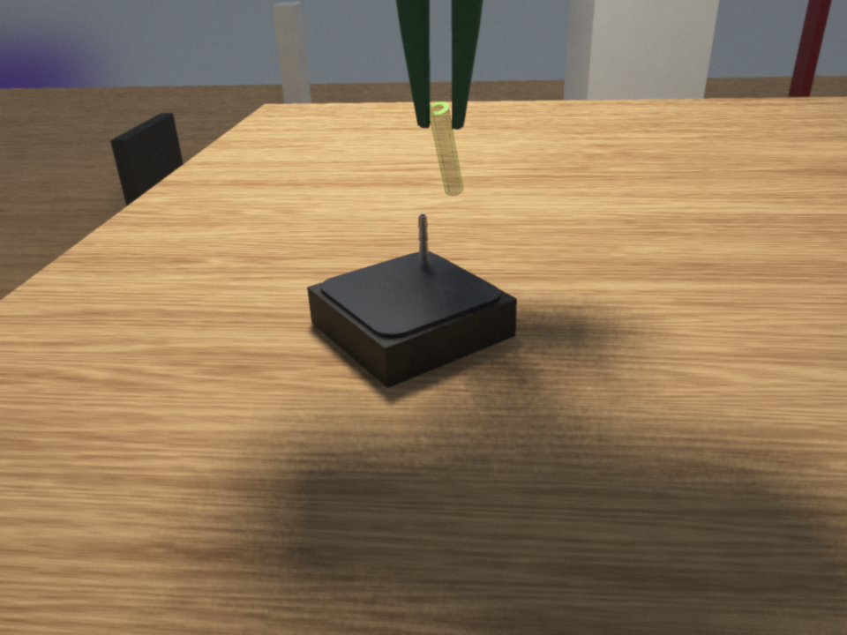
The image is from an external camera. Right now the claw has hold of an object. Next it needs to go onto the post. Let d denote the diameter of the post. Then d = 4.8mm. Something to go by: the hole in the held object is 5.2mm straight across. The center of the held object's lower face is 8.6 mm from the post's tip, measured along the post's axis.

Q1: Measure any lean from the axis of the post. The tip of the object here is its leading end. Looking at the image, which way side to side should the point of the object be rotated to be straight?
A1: Left
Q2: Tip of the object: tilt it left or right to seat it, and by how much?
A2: Left by 8.9°
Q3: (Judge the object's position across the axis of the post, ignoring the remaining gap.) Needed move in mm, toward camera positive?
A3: 8.7 mm
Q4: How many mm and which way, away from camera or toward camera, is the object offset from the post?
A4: 8.7 mm away from the camera.
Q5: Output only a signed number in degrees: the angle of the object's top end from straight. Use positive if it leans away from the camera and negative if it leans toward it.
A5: -19.3
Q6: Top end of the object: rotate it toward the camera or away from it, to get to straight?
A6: Away
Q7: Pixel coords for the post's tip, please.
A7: (422, 215)
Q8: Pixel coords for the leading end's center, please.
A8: (454, 190)
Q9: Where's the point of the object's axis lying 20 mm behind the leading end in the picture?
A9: (447, 155)
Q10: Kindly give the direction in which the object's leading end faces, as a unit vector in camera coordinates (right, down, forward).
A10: [0.19, 0.66, 0.73]
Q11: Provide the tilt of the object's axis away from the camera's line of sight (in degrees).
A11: 52.5
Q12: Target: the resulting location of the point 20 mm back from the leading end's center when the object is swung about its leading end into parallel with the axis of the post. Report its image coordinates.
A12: (453, 148)
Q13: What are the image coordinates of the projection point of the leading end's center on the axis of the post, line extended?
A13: (421, 197)
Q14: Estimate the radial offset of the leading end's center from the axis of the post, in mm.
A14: 17.4
